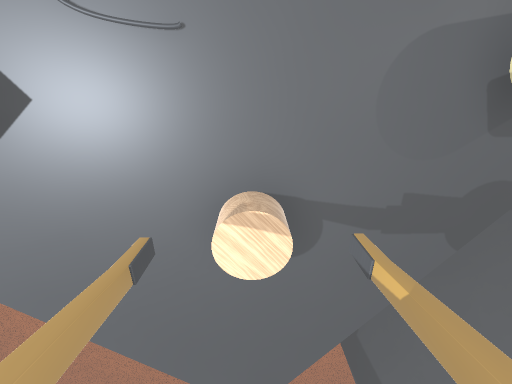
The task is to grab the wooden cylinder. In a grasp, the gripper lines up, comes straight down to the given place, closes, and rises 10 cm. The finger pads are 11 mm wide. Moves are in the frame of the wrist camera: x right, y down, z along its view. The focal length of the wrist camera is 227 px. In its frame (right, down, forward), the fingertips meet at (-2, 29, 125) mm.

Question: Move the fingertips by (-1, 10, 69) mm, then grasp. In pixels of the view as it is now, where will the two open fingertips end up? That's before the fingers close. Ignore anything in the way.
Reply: (188, 238) and (314, 236)

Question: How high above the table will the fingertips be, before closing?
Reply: 26 mm

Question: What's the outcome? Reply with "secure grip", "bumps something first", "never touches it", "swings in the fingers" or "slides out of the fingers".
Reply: secure grip
